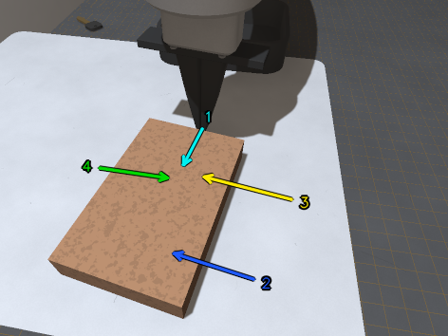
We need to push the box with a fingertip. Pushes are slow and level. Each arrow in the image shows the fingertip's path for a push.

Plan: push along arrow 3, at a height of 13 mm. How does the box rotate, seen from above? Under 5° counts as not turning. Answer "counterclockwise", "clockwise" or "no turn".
counterclockwise
